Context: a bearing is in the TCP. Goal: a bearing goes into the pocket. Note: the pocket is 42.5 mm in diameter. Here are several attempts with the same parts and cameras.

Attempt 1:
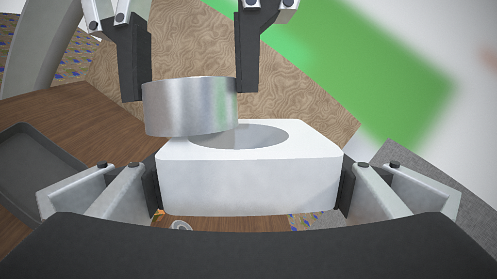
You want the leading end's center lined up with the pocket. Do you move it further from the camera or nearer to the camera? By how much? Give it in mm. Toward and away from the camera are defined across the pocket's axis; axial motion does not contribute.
nearer, 7.9 mm

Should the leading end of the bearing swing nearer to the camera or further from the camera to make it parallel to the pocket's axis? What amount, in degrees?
further, 4°

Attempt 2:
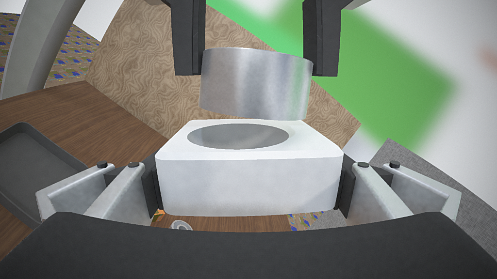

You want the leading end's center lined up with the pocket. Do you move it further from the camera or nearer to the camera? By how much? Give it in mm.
further, 3.8 mm

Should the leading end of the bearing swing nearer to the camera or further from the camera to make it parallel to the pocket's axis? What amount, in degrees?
0°
